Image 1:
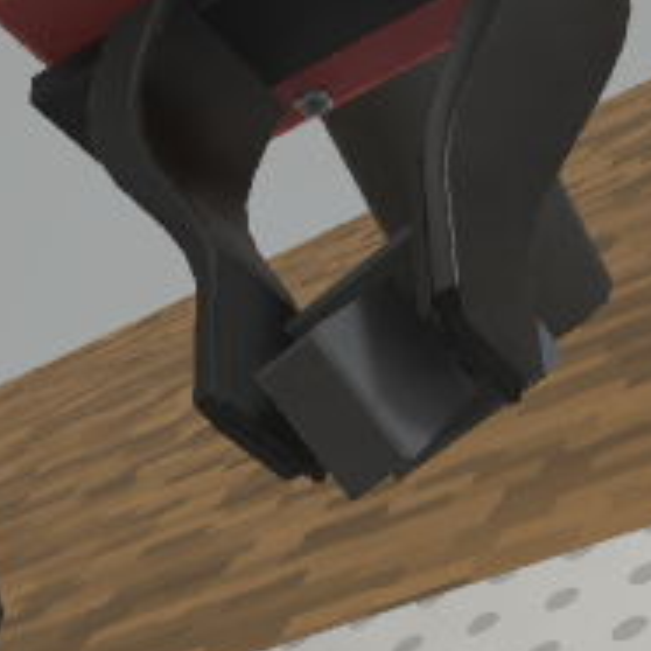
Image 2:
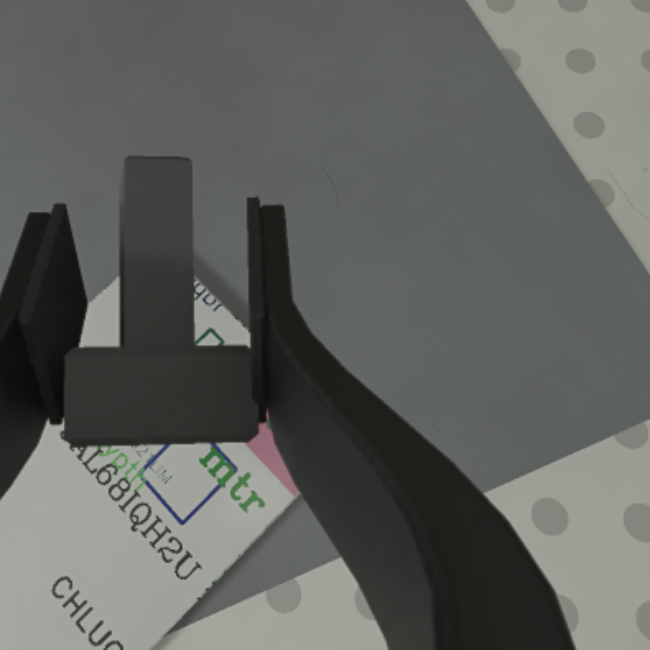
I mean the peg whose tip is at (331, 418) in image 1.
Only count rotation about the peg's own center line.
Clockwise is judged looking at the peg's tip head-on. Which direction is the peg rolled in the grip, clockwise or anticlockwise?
Anticlockwise

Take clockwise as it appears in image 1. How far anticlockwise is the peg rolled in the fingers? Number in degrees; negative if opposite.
12.6
